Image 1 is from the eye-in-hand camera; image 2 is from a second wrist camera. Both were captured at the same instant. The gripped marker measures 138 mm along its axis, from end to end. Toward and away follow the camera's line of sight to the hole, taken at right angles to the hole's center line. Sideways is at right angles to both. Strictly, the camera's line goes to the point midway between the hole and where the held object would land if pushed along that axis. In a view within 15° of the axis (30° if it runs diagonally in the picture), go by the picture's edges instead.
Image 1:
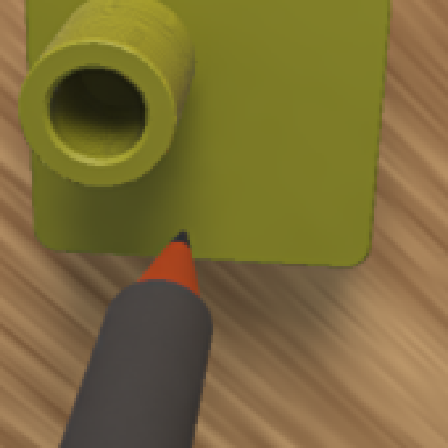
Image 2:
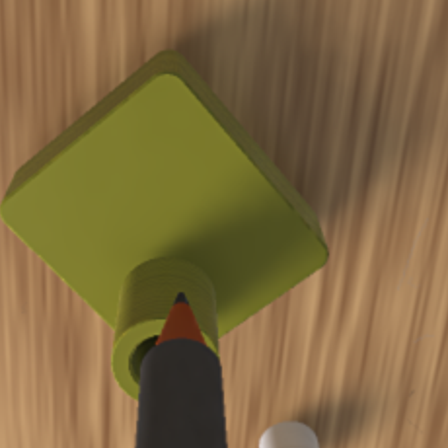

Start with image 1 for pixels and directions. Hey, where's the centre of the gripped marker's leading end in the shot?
x=183, y=234

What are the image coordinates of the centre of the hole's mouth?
x=96, y=116

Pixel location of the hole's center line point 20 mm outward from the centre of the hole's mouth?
x=74, y=159

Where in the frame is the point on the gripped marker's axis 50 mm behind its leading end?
x=141, y=393

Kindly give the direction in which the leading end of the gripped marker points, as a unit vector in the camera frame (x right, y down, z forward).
[0.01, -0.36, 0.93]

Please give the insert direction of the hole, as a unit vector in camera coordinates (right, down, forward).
[0.00, -0.36, 0.93]

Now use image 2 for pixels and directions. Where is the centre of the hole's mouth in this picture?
x=165, y=364

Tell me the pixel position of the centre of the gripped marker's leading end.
x=181, y=294

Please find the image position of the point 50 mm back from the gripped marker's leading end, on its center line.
x=181, y=428

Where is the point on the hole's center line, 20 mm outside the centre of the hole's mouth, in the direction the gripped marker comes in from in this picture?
x=164, y=412

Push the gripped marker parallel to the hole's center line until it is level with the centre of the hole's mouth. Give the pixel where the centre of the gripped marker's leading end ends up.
x=181, y=280

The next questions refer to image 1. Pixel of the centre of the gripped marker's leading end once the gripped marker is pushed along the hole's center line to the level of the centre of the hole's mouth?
x=187, y=217

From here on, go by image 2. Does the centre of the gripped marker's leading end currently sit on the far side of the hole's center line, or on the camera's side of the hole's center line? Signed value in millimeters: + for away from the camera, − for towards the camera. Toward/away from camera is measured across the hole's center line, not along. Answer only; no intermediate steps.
-25

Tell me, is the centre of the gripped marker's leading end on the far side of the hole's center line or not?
no

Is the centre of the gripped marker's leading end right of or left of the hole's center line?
right

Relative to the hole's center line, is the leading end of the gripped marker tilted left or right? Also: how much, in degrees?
0.0°
